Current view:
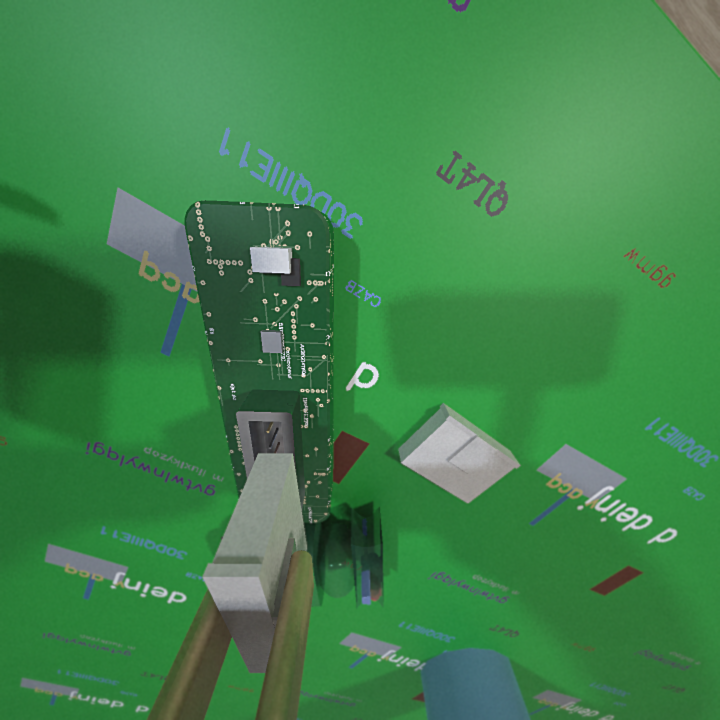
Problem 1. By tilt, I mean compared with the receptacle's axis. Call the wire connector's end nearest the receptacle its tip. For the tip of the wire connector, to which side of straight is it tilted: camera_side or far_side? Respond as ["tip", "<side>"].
["tip", "camera_side"]

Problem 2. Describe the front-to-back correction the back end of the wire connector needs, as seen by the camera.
Leaning toward the camera

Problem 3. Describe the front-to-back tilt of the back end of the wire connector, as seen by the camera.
Leaning away from the camera

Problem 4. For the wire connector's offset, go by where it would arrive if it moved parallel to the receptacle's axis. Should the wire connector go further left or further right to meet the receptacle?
left

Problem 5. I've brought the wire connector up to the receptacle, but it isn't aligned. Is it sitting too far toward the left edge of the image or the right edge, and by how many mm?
The right edge, 6.6 mm

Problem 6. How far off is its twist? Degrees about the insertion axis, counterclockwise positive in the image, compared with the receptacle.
+3

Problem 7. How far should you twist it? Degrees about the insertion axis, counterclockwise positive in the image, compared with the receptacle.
-3

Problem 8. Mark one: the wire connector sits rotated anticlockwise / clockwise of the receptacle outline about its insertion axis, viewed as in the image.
anticlockwise
